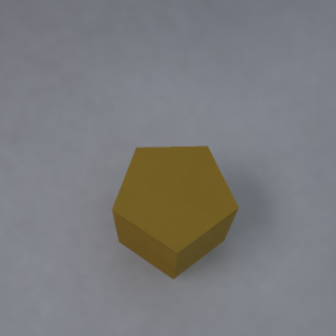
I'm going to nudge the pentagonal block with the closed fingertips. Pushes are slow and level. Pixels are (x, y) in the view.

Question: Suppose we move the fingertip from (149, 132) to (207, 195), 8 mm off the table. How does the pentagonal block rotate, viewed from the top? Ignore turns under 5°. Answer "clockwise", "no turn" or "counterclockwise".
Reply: clockwise
